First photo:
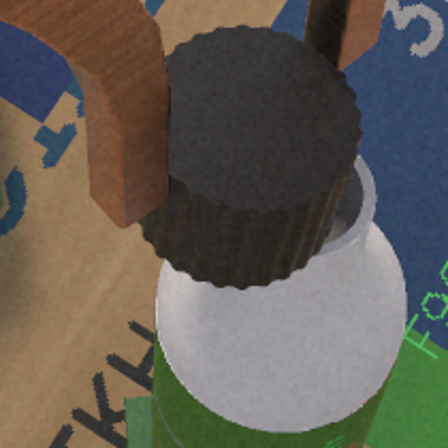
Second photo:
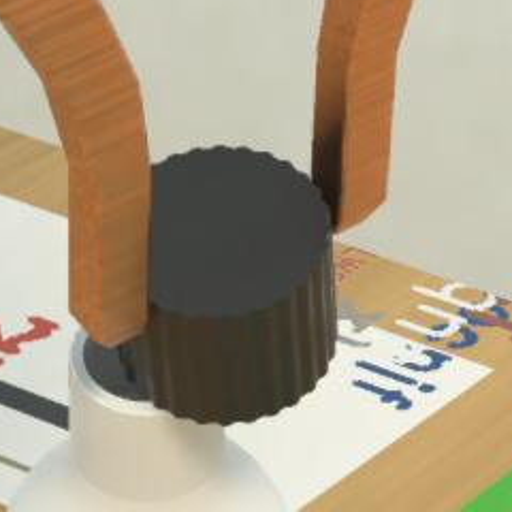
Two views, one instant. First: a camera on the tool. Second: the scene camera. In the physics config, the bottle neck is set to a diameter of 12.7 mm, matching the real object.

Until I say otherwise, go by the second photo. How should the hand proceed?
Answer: Swing the gripped lid's back end 4 deg to the right and 3 deg further from the camera, pivoting on its leading end. Move the gripped lid 6 mm to the left and 1 mm nearer to the camera. Then guide it straight on.
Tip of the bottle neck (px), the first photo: [303, 191]
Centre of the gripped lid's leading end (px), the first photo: [232, 196]
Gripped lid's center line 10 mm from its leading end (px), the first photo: [247, 136]
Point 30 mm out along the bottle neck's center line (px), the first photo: [341, 6]
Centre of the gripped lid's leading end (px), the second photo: [227, 338]
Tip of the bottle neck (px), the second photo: [147, 353]
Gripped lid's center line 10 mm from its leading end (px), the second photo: [220, 256]
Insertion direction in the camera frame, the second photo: [-0.02, 0.76, 0.65]
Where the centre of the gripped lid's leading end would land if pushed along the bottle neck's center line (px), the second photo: [227, 348]
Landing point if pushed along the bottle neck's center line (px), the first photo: [232, 202]
